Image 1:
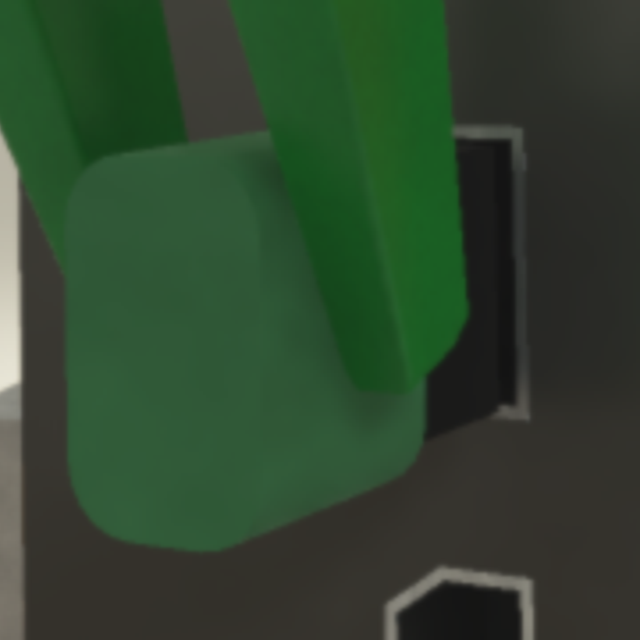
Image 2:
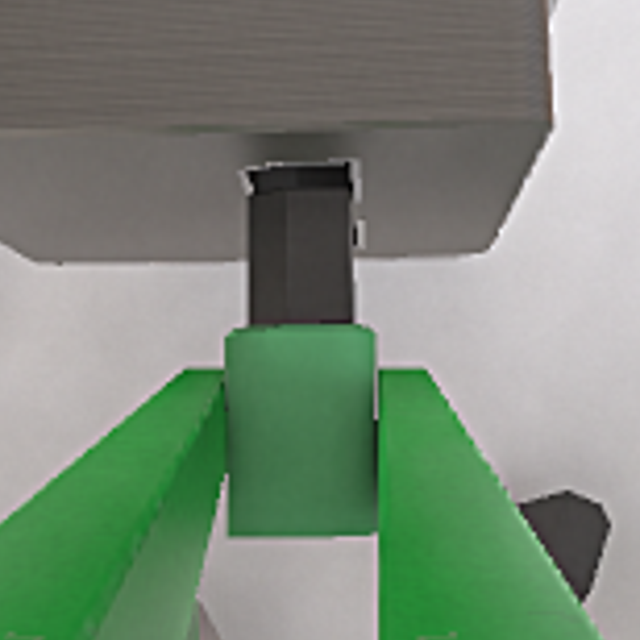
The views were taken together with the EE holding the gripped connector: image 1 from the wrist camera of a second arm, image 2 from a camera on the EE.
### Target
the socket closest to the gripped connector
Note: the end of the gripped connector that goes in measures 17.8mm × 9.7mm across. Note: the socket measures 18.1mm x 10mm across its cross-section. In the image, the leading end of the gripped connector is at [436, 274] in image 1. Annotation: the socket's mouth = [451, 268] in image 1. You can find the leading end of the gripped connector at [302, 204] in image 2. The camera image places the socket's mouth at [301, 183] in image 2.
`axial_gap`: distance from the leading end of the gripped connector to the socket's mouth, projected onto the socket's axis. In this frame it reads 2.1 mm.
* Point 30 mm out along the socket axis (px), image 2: [306, 494]
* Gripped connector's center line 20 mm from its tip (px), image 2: [305, 410]
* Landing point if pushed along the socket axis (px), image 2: [301, 183]
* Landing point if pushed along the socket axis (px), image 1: [451, 269]
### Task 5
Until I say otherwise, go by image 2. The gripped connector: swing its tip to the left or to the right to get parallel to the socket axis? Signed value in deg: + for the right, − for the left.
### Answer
0.0
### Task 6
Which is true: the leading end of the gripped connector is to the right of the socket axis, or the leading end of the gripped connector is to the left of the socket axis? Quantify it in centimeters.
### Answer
0.00 cm
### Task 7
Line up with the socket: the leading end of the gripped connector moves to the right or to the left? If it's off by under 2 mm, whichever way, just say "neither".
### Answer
neither
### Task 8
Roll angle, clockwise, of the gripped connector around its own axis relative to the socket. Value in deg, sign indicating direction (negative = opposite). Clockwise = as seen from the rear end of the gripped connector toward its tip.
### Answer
0.0
